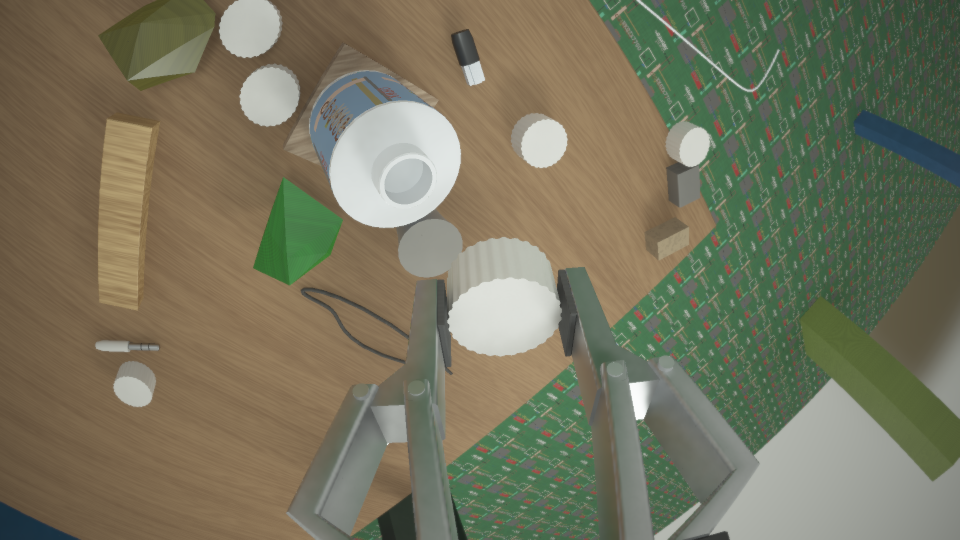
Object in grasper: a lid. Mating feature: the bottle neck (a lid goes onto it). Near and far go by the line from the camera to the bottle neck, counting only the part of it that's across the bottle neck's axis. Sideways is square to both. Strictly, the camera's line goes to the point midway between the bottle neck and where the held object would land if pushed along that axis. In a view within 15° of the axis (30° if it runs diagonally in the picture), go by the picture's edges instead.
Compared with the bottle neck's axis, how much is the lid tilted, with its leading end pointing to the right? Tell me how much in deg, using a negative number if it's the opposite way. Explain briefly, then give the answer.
Leading end at [499, 279]
20 mm back along its center line: [505, 320]
If it were straight, that would be at [528, 314]
The difference has a component of 21.6 px to the left
At about 3.02 px/mm, that's 21.6 / 3.02 = 7.2 mm
Its back end leans asin(7.2 / 20) = 21° that way, so its leading end points to the right
Final answer: 21

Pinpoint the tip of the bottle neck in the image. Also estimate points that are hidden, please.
[408, 181]

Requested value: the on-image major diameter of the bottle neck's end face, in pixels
60

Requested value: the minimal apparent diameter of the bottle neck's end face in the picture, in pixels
50

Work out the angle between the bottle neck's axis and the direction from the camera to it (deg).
32

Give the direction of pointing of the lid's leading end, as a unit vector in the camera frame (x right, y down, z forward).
[-0.06, -0.66, 0.74]

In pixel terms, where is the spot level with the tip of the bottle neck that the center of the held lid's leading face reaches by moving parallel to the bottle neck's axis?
[416, 177]
